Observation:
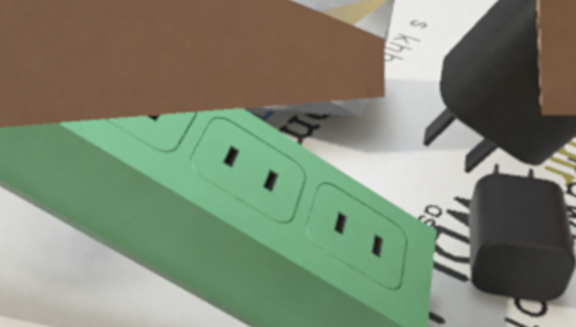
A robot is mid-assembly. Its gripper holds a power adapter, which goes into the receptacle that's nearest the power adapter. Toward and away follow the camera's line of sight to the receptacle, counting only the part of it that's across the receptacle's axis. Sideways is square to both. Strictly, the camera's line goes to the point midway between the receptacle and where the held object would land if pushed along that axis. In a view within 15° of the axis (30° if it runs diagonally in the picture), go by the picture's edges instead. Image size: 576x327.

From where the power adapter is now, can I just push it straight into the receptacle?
Yes. It's lined up and straight, so guide it straight in.
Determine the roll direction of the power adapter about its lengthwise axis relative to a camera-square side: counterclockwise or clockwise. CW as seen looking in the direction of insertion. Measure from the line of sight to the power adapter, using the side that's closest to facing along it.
Counterclockwise
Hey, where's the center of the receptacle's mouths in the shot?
(359, 234)
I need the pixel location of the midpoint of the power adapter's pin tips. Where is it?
(445, 152)
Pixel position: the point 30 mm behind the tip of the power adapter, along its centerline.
(530, 73)
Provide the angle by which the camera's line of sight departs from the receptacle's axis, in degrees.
50°
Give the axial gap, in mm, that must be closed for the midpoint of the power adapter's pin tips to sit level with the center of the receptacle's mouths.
38.5 mm
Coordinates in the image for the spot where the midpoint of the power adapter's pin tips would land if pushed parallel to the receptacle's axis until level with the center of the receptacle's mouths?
(359, 234)
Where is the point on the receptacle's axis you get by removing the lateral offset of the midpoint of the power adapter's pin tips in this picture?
(445, 152)
